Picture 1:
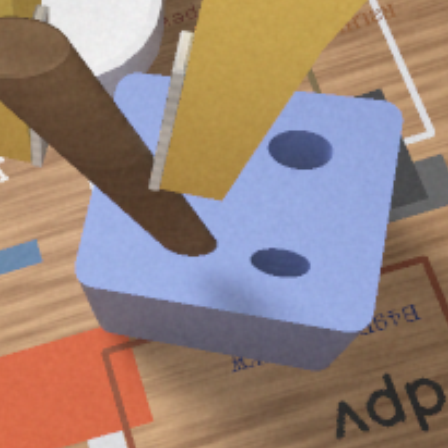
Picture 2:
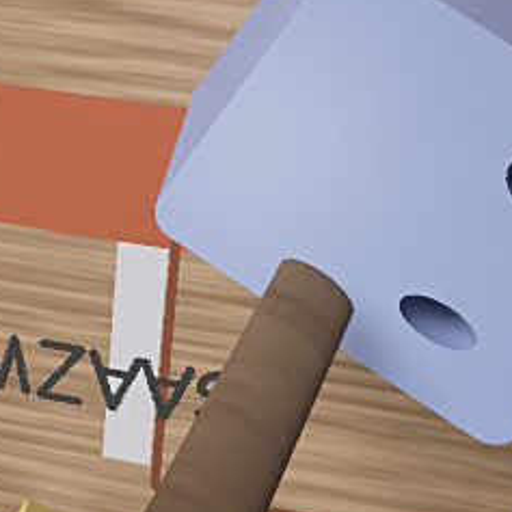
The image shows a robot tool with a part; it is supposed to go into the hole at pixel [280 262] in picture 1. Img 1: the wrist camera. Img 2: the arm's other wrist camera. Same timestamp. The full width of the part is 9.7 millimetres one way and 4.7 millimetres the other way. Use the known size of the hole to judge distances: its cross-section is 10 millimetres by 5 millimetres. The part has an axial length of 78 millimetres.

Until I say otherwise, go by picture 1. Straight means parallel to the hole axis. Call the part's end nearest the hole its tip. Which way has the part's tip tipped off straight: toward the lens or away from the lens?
Away from the lens, by 10°.
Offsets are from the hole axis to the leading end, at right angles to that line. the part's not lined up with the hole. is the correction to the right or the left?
to the right
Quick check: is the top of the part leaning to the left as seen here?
Yes.
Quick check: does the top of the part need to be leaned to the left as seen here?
No.
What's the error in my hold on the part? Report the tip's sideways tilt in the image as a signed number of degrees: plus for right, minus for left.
8°
